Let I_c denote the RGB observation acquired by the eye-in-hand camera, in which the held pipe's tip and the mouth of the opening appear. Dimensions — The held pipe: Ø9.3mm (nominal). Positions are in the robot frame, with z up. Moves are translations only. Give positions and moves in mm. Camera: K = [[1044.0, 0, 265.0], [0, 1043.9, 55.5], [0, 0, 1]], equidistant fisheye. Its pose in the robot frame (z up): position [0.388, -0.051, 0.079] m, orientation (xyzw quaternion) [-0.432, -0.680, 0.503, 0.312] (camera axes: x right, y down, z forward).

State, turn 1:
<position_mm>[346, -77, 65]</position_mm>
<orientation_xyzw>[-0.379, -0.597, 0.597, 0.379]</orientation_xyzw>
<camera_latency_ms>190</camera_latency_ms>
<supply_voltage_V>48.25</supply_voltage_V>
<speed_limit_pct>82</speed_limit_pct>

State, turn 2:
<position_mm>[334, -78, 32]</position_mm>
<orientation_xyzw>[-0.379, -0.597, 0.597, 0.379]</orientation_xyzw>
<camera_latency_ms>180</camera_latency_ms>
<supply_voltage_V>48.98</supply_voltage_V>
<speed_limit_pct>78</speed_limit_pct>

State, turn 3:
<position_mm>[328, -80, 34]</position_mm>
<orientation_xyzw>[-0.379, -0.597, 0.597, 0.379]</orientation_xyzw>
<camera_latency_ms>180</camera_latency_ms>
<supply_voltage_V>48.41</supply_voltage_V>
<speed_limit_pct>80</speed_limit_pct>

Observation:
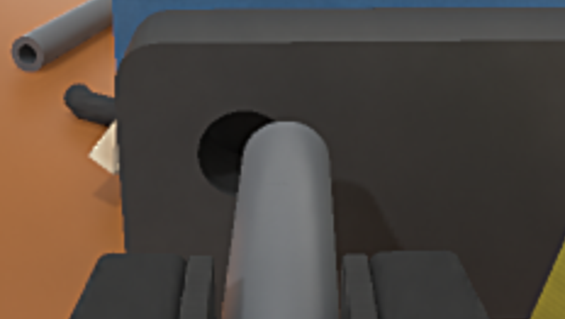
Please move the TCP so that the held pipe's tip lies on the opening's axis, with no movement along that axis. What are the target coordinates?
[330, -84, 30]

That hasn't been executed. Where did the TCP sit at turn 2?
[334, -78, 32]
